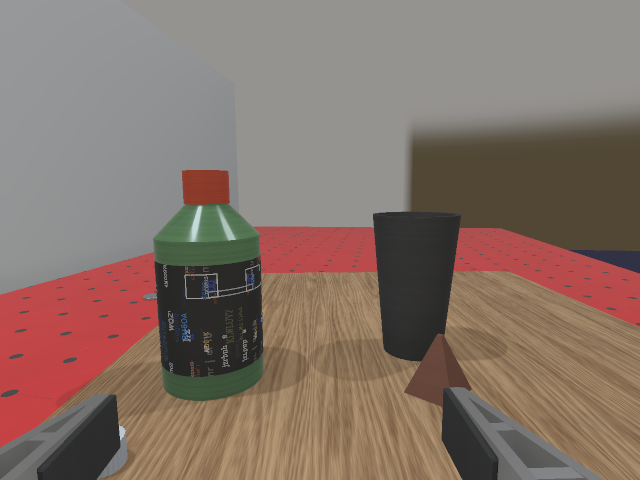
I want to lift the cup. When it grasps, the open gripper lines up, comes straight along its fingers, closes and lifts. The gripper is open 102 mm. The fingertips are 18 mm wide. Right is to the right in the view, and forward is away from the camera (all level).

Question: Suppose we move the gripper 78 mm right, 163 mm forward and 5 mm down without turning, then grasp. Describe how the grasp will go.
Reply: It's held firmly, and lifts cleanly.

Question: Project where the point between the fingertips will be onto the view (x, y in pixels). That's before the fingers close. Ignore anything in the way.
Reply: (408, 292)

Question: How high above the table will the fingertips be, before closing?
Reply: 46 mm

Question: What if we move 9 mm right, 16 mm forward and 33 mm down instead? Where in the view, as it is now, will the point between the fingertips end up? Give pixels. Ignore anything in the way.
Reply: (312, 473)

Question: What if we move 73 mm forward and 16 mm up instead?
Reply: (295, 301)
